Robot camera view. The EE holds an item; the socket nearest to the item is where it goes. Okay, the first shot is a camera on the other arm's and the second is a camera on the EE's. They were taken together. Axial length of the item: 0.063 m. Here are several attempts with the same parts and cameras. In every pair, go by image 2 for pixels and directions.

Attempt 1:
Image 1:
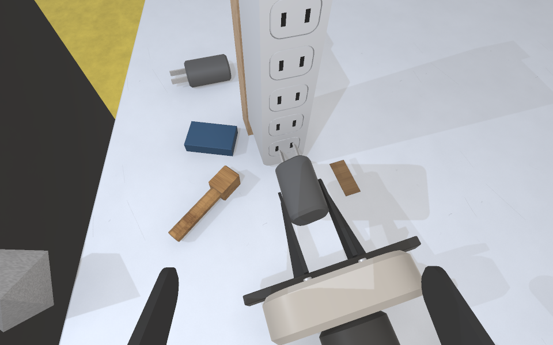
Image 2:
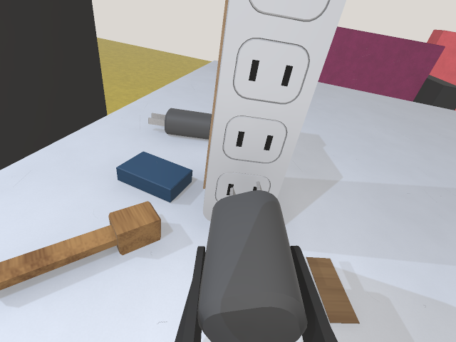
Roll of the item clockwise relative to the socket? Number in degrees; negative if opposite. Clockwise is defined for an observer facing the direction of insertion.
-26
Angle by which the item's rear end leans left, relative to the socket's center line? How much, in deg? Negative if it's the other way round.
3
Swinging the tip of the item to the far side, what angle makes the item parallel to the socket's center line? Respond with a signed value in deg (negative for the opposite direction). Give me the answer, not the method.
-5
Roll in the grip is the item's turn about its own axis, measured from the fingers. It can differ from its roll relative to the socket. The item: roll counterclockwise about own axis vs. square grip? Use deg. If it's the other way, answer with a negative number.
18
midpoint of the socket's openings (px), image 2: [242, 191]

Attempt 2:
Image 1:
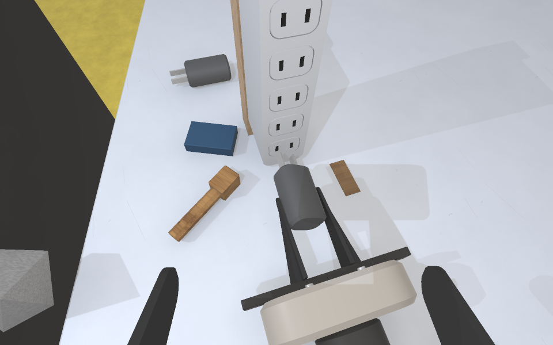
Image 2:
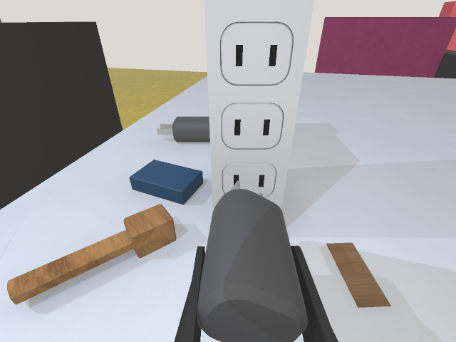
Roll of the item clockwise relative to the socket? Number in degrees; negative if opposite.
29
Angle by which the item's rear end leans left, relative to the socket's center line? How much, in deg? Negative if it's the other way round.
3
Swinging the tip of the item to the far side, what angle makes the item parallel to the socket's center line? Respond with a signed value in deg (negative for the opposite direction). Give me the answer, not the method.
-5
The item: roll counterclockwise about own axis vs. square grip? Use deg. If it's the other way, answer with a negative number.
-29
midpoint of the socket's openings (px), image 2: [248, 181]
